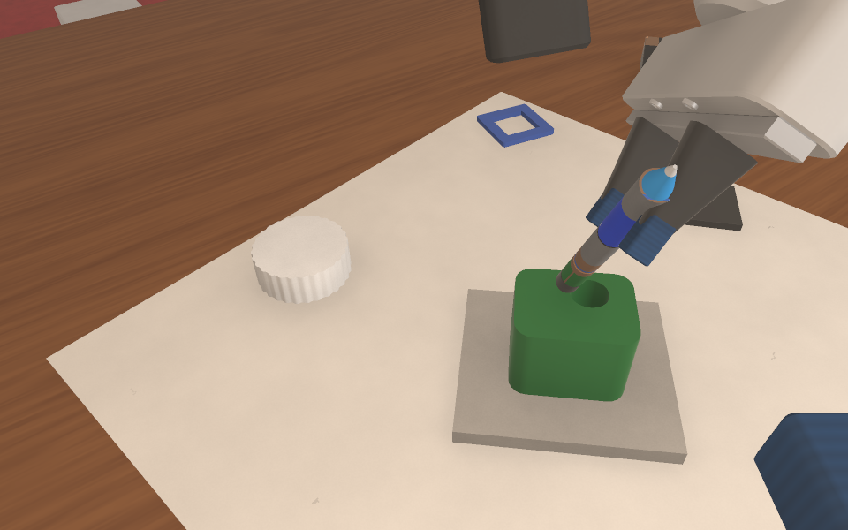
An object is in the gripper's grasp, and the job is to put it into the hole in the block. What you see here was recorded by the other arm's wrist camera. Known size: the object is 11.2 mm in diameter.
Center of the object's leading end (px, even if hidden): (567, 282)
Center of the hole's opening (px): (589, 293)
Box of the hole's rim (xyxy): [569, 279, 609, 307]
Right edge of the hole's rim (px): (609, 297)
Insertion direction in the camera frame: [0.02, 0.74, 0.67]
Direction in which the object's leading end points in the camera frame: [-0.01, 0.26, 0.97]
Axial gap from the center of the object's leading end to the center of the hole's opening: 6.4 mm
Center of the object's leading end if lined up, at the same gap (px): (591, 284)
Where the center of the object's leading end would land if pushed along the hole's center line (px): (565, 291)
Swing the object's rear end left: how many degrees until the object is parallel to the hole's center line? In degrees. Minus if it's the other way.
10
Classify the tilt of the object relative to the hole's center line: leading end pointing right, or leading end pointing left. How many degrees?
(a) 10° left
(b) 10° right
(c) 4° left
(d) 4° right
a
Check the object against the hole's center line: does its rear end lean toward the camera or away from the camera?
Toward
